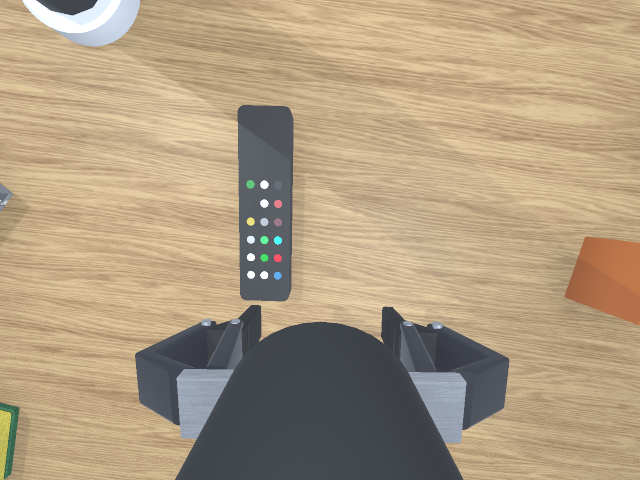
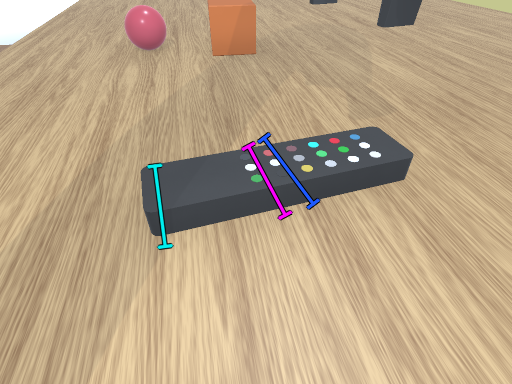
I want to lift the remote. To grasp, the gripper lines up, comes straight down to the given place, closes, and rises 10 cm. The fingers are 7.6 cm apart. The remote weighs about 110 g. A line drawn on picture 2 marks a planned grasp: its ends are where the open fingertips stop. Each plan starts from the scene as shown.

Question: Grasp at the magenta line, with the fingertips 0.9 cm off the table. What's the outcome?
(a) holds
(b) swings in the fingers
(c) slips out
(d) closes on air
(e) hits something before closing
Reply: a

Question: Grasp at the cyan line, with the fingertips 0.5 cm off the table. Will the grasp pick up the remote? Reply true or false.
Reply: true
